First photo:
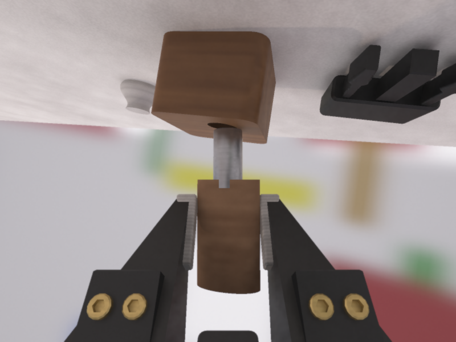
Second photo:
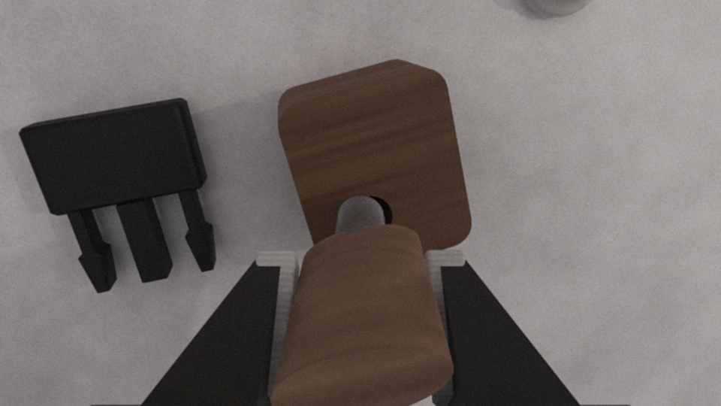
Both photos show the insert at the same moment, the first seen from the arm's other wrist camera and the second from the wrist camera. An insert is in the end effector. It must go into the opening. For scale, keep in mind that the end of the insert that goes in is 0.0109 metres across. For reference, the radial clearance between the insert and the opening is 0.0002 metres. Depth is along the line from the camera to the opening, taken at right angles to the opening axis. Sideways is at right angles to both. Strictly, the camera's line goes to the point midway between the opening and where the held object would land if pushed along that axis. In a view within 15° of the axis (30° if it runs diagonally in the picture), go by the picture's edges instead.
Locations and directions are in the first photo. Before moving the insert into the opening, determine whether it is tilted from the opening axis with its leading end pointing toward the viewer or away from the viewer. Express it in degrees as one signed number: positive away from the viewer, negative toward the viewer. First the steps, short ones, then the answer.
Leading end at (227, 130)
50 mm back along its center line: (227, 264)
If it were straight, that would be at (207, 262)
The difference has a component of 0.7 px toward the viewer
At about 0.95 px/mm, that's 0.7 / 0.95 = 0.7 mm
Its rear end leans asin(0.7 / 50) = 1° that way, so its leading end points away from the viewer
Answer: 1
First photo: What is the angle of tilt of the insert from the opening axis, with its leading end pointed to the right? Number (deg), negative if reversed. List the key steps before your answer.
Leading end at (227, 130)
50 mm back along its center line: (227, 264)
If it were straight, that would be at (207, 262)
The difference has a component of 20.5 px to the right
At about 2.69 px/mm, that's 20.5 / 2.69 = 7.6 mm
Its rear end leans asin(7.6 / 50) = 9° that way, so its leading end points to the left
Answer: -9
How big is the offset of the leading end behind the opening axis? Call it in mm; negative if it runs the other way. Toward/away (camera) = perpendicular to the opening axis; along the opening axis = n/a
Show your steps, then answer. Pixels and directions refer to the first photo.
The first photo: leading end at (227, 130), opening at (222, 126)
The second photo: leading end at (360, 216), opening at (369, 218)
Let g be the gap along the axis, d the offset away from the first photo's camera, and s the offset to the right in the first photo
s ≈ 2.2 mm
In the first photo it looks 1.0 mm out along the axis: 0.98 g + 0.2 d = 1.0
In the second photo it looks -1.2 mm out along the axis: 0.4 g - 0.82 d - 0.4 s = -1.2
Solving: g = 0.9 mm, d = 0.8 mm
Answer: 0.8
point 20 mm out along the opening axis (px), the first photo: (214, 179)
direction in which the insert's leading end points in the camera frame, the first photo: [0.00, -1.00, 0.04]
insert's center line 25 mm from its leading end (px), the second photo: (360, 266)
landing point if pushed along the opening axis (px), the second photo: (360, 215)
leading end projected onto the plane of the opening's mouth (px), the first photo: (228, 128)
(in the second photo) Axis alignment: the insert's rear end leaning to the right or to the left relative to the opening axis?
left
